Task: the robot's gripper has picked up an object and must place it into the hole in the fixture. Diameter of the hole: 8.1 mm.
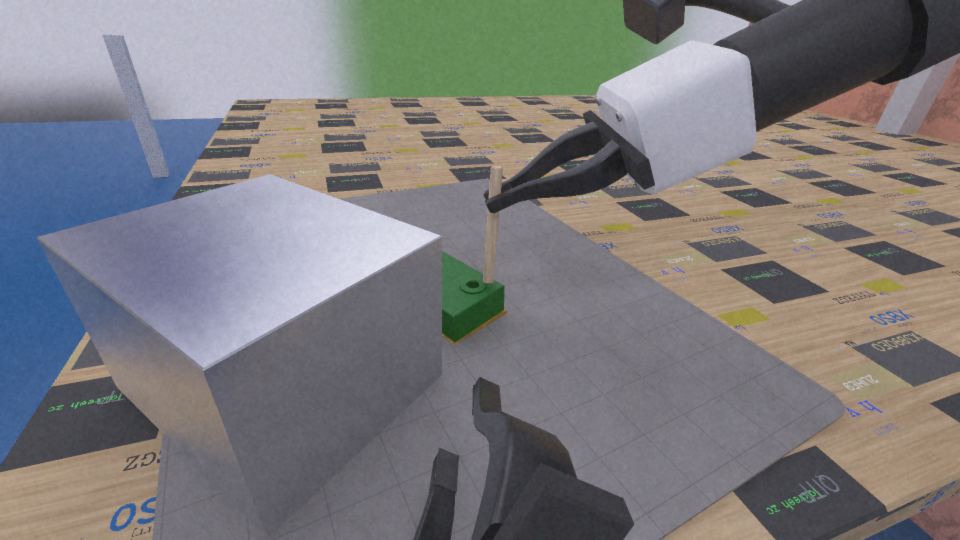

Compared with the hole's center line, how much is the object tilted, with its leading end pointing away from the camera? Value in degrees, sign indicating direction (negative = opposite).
-12

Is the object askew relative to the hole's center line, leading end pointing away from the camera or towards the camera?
Towards

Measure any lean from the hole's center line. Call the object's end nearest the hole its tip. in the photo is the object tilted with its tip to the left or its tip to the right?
left

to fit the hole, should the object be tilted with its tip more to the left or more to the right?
right

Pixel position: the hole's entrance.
[473, 284]

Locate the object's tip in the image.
[487, 281]

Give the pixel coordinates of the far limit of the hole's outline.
[473, 280]

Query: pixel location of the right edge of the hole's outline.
[479, 284]

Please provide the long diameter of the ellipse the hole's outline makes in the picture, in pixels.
12 px

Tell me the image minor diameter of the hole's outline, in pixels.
7 px

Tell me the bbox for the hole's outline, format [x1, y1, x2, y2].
[466, 280, 479, 287]

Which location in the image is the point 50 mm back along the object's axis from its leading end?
[493, 206]

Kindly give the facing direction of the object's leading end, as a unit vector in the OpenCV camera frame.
[-0.06, 0.93, 0.37]

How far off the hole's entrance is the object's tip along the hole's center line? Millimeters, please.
1.0 mm

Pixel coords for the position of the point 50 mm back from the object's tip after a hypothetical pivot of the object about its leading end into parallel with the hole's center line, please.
[488, 212]

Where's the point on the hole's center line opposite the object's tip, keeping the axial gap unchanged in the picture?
[473, 282]

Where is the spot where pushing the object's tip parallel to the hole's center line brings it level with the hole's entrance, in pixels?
[487, 283]
